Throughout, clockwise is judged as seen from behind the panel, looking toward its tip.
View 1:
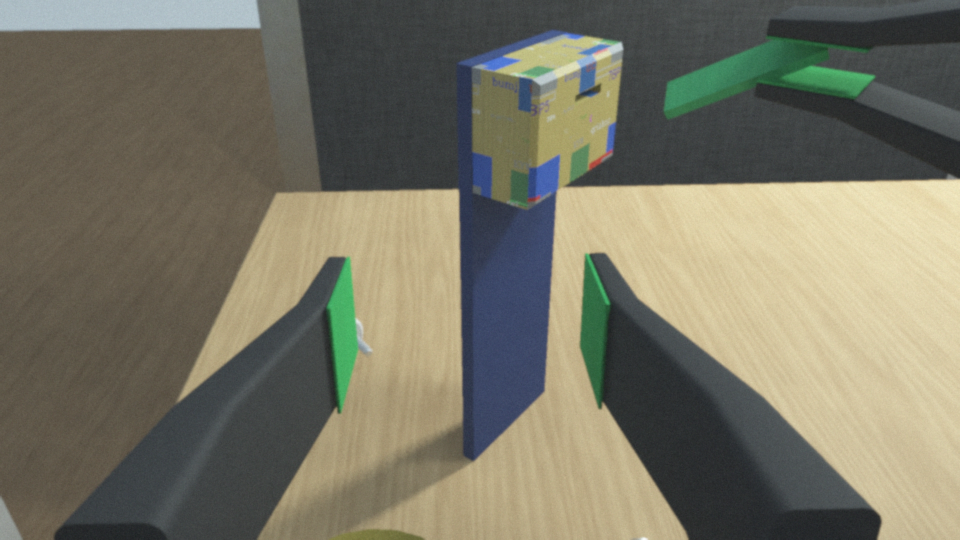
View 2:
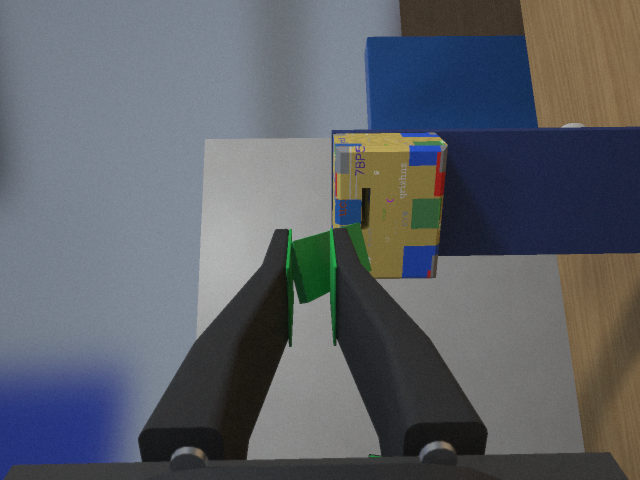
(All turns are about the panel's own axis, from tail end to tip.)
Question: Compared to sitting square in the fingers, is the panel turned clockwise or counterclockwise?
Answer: Counterclockwise
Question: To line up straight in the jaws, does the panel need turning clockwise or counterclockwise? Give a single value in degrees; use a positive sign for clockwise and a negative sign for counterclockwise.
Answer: 15
